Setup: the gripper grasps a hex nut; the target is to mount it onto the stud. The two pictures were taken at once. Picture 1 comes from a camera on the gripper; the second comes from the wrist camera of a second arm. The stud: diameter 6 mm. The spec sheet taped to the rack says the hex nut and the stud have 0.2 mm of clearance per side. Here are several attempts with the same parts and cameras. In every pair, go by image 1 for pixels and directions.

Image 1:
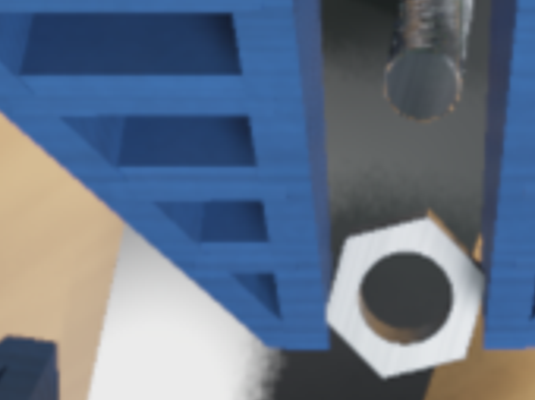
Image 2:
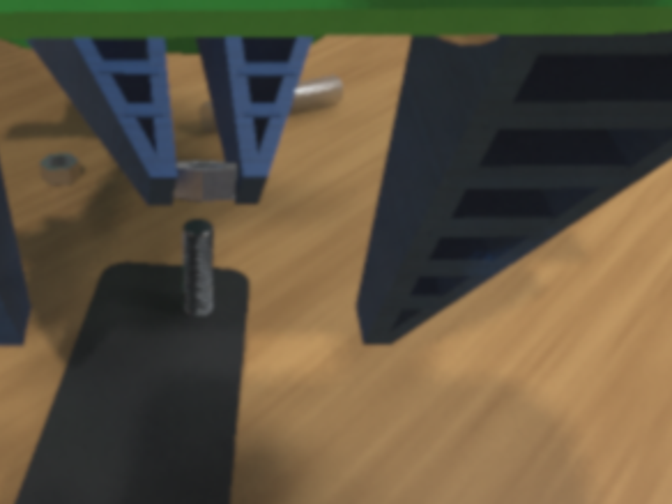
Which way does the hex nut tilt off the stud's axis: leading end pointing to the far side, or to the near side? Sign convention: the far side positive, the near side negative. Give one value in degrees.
20

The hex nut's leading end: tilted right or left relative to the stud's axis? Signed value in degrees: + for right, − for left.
-1

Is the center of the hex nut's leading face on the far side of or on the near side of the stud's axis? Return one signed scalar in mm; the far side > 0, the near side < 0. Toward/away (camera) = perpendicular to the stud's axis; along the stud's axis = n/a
9.9
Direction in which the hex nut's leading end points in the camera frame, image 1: [0.01, -0.15, 0.99]
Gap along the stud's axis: 12.0 mm

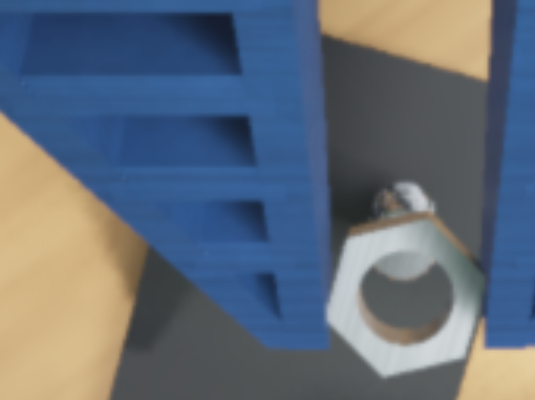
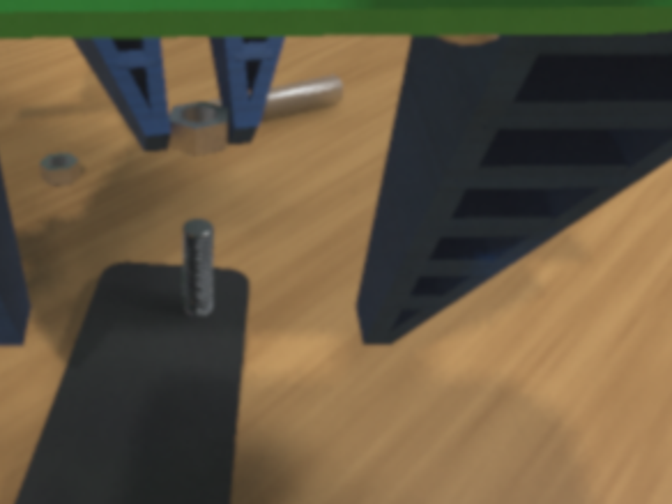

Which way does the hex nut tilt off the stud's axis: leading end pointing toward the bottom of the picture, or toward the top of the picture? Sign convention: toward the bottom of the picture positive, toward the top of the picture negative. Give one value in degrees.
0

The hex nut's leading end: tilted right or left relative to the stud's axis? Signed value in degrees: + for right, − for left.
0

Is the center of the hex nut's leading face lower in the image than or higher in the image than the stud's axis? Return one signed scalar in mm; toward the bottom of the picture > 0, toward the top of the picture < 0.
0.1
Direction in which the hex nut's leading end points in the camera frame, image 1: [0.01, -0.15, 0.99]
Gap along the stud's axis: 16.9 mm

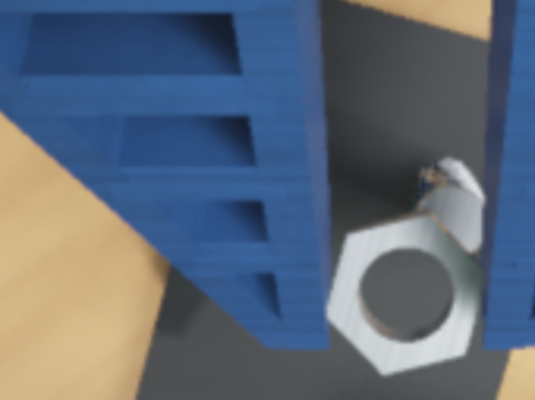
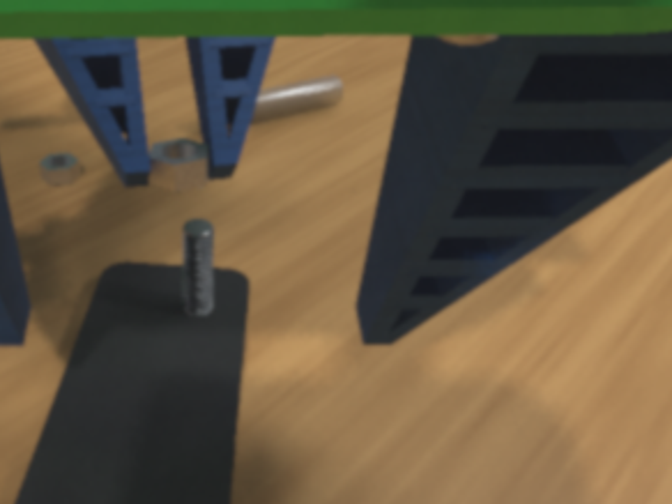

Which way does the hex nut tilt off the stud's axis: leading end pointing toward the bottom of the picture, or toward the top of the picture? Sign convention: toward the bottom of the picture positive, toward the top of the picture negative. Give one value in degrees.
3

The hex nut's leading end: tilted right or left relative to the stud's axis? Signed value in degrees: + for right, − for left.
0

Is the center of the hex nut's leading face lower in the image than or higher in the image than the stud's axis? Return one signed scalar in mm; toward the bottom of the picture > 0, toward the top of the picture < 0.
2.7
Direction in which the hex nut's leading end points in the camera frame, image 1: [0.01, -0.10, 1.00]
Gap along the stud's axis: 11.8 mm

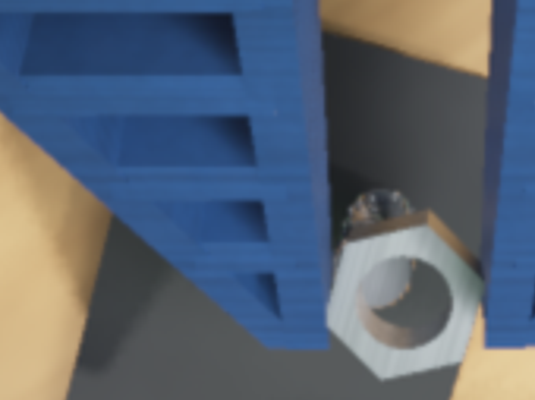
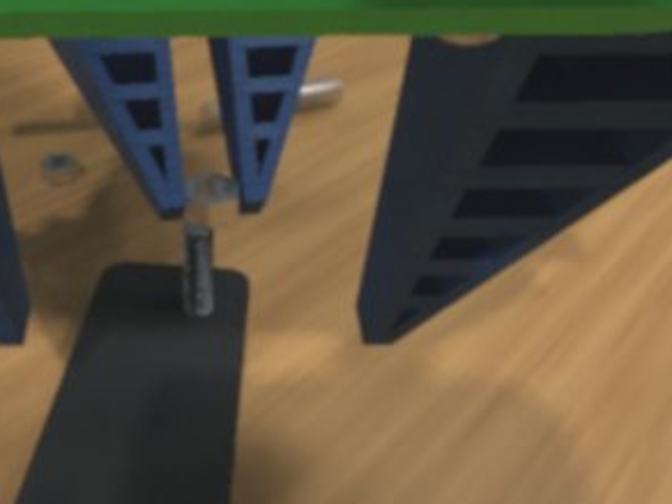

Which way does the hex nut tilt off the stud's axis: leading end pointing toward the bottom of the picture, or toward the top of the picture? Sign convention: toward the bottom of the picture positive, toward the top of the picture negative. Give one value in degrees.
-2

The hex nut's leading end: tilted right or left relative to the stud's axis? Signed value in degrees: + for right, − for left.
1

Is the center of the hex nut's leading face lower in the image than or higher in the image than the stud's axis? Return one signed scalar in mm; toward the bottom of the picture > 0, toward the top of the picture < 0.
0.2
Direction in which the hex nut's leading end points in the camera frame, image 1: [0.05, -0.22, 0.97]
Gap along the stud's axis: 2.9 mm

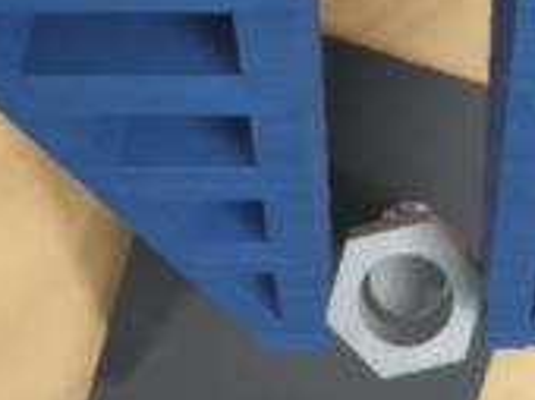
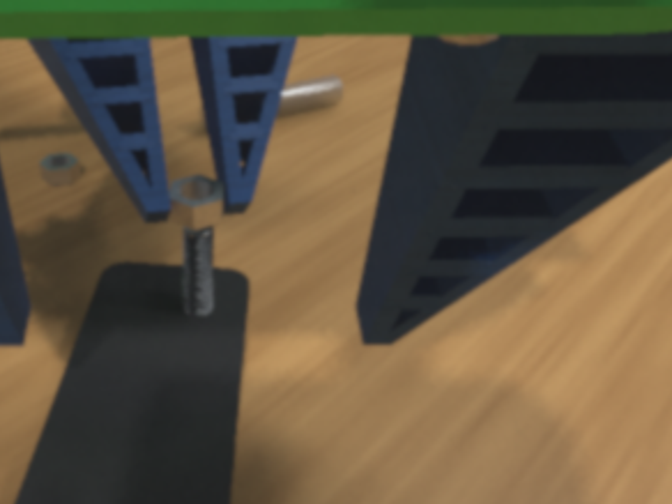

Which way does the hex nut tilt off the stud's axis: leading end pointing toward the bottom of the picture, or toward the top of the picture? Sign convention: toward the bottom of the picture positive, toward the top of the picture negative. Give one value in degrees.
-2

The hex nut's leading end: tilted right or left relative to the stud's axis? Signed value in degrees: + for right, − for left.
1

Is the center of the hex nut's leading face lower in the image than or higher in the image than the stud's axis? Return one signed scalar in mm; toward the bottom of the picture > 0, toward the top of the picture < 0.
-0.1
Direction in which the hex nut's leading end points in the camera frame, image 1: [0.02, -0.18, 0.98]
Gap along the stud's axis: 2.6 mm
